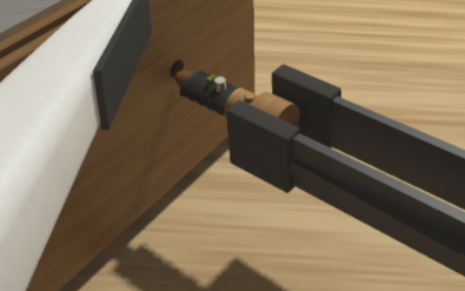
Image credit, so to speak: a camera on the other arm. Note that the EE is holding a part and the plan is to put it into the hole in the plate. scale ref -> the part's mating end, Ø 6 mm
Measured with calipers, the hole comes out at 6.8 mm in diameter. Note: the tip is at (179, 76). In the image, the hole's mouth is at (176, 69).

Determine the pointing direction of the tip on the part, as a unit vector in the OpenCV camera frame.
[-0.82, -0.32, 0.47]

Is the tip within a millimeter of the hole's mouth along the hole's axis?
yes

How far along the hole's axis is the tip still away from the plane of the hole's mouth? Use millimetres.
0 mm

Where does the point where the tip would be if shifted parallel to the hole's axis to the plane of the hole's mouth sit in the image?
(177, 76)

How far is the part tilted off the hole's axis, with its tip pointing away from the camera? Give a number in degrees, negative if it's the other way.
2

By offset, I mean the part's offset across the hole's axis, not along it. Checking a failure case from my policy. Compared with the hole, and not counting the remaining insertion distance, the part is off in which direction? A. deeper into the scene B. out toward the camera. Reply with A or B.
A

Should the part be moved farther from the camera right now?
No

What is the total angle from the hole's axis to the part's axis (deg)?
2 degrees
